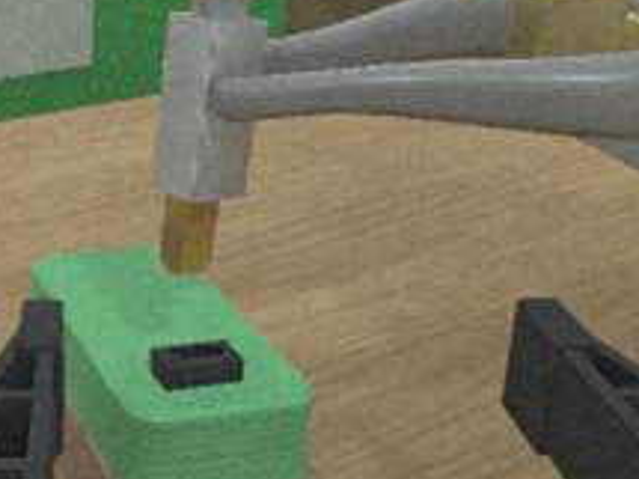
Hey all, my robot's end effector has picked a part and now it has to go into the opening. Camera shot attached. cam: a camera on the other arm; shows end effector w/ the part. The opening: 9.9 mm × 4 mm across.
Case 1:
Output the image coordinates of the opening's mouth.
[197, 351]

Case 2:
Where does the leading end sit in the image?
[187, 272]

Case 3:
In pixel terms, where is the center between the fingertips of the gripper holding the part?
[193, 83]

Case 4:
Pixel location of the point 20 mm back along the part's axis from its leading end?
[203, 145]

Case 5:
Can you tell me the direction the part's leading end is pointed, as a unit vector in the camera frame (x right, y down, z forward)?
[-0.08, 0.92, 0.39]

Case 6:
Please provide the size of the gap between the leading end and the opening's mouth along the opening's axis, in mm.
11.9

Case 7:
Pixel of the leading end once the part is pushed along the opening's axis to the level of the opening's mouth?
[182, 340]

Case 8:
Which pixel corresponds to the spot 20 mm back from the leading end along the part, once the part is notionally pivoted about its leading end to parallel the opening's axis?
[195, 147]

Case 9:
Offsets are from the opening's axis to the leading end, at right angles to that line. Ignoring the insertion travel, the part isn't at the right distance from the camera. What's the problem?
It's too far from the camera.

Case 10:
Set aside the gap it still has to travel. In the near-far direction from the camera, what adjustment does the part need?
Move it nearer the camera.

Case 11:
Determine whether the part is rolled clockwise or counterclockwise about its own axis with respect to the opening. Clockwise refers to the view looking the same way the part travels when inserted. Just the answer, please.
counterclockwise

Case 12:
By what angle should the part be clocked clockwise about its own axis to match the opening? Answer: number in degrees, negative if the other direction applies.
19

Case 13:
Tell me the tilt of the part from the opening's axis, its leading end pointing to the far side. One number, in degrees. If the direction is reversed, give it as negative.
-5
